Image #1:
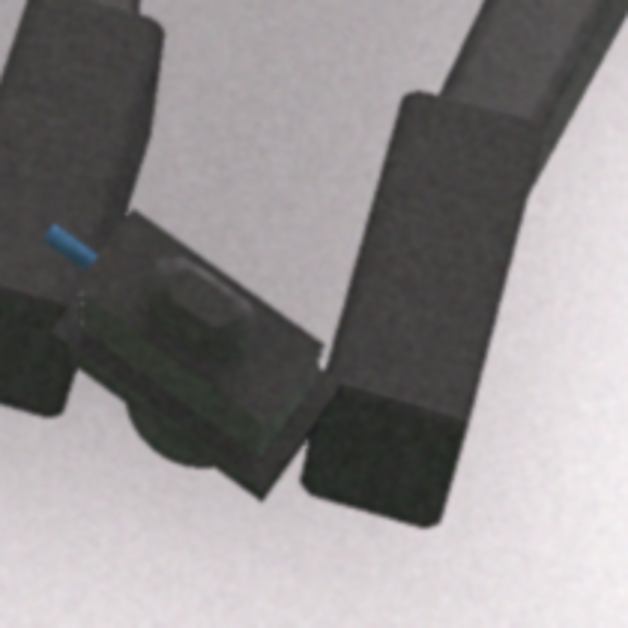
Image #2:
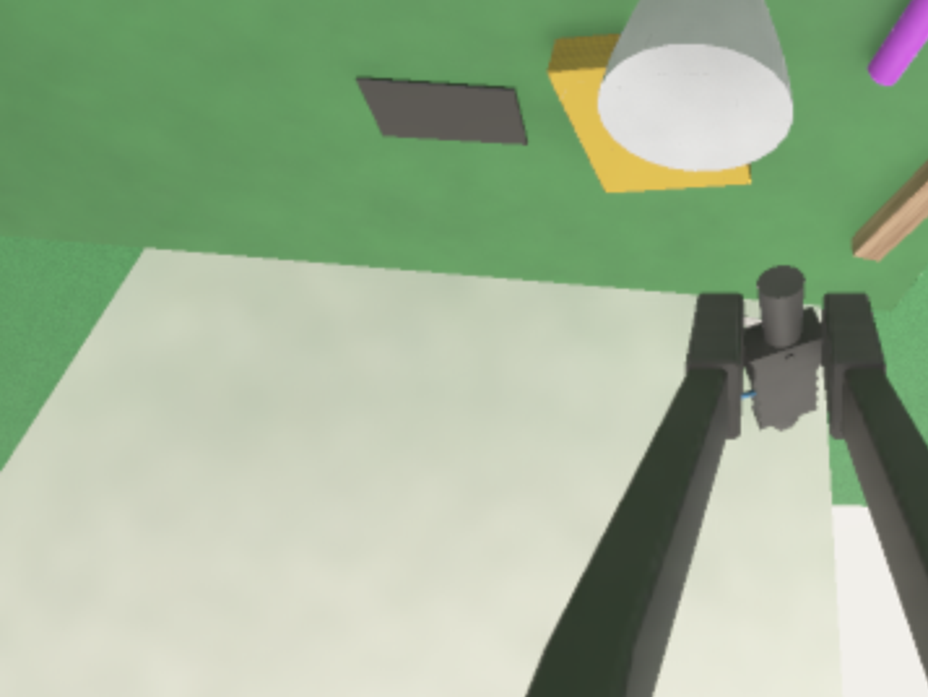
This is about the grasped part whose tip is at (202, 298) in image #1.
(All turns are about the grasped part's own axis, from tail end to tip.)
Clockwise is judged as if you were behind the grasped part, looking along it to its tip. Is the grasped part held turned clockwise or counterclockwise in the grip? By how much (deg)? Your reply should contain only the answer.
counterclockwise, 20°
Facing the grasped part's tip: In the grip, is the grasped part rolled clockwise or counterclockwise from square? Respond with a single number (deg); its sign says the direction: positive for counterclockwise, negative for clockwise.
-20
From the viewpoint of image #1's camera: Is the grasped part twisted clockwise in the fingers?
yes
